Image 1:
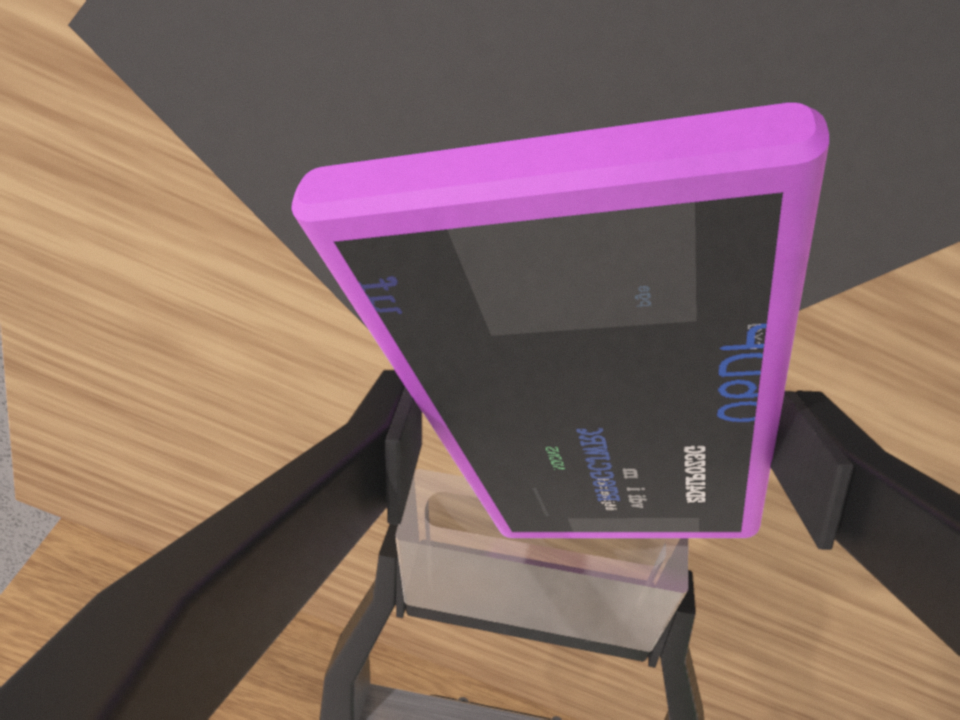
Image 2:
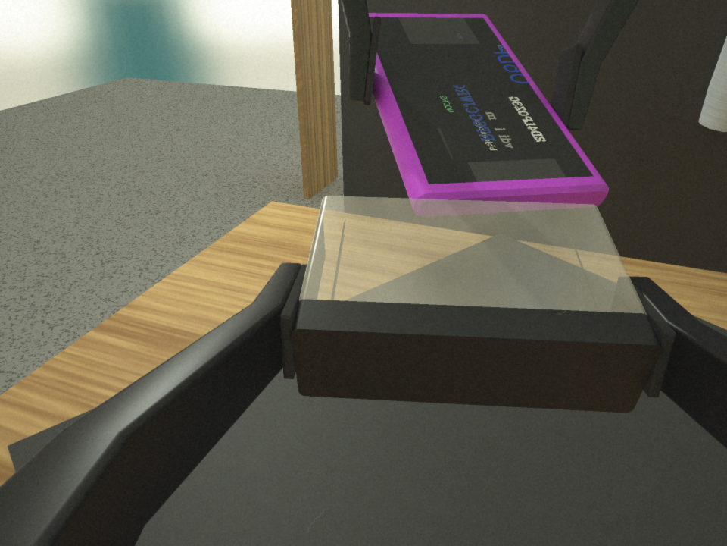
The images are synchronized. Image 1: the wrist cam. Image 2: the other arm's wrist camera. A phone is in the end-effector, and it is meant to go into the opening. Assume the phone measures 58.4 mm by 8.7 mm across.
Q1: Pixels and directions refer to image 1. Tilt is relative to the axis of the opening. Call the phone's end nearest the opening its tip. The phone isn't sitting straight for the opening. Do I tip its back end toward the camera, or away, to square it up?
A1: Away
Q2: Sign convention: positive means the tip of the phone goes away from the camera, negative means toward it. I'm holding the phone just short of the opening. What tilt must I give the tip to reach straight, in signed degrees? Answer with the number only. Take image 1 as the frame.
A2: -12
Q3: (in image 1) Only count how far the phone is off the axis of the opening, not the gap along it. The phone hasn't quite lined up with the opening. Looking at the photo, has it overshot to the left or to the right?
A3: It has overshot to the right.
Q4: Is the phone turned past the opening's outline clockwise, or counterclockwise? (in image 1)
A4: counterclockwise
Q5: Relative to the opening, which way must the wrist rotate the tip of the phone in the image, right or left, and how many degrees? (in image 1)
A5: Left, 13 degrees
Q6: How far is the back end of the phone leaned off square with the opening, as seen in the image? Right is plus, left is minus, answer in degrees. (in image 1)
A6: -13°
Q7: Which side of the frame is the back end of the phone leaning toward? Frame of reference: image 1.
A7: Left
